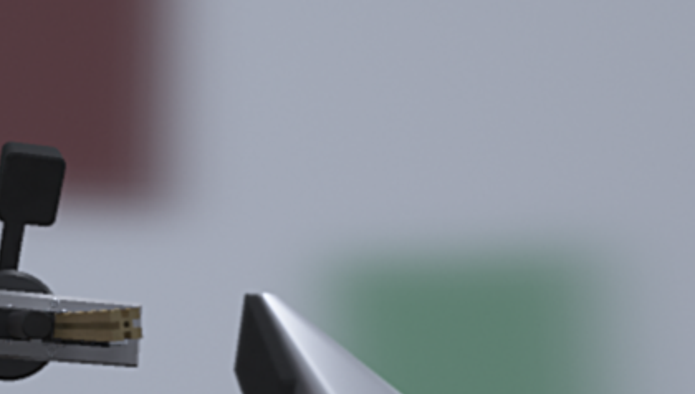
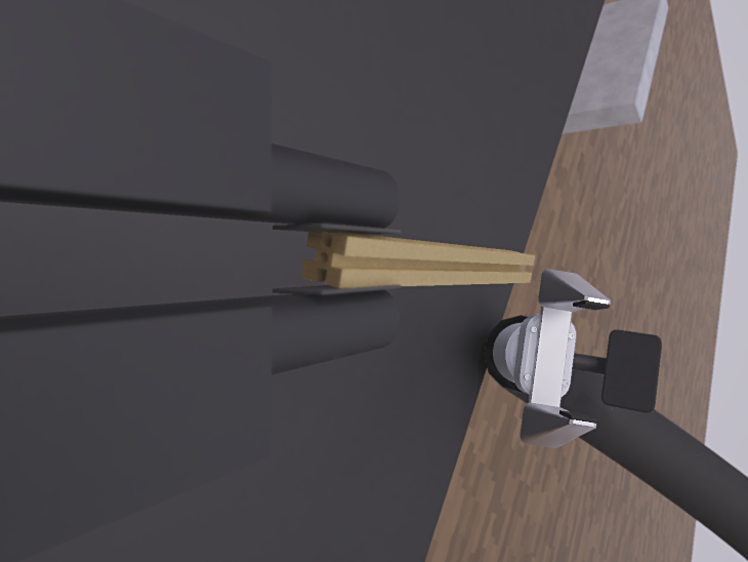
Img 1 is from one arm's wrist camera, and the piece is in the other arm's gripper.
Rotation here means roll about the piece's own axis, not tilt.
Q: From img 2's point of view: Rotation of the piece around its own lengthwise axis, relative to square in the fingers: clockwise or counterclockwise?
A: clockwise
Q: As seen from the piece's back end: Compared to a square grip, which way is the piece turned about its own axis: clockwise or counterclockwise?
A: clockwise
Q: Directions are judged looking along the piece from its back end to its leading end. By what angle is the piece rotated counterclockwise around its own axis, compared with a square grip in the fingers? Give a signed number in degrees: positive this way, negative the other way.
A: -11
